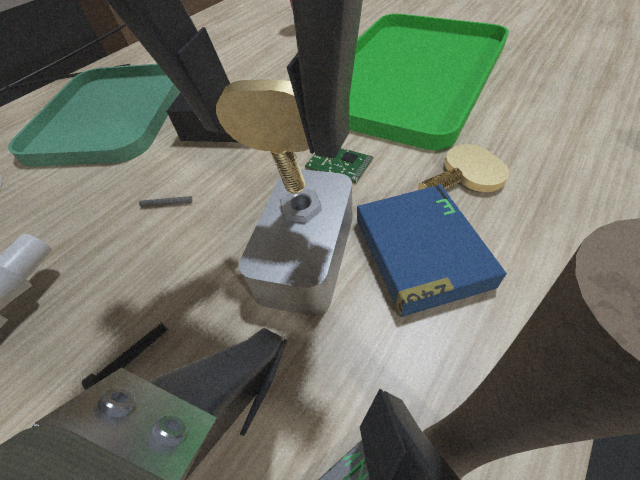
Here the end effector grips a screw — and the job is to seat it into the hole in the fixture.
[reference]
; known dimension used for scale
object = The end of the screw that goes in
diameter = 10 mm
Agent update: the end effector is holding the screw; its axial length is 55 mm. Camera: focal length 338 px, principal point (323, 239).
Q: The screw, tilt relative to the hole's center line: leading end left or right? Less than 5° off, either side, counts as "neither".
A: Right

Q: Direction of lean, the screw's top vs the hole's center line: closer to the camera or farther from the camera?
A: Closer

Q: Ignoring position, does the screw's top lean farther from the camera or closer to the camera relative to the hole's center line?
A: Closer

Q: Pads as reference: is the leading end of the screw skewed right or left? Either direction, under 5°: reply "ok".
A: ok
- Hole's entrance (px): (300, 201)
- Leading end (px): (295, 186)
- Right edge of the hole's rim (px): (310, 199)
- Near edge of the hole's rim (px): (301, 209)
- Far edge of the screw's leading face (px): (294, 179)
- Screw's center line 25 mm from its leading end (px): (281, 148)
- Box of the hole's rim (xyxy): [289, 194, 310, 209]
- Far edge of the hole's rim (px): (298, 194)
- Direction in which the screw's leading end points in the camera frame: [0.17, 0.50, 0.85]
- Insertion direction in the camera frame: [0.08, 0.62, 0.78]
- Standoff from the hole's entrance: 9.9 mm
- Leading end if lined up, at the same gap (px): (297, 187)
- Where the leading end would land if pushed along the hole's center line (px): (298, 200)
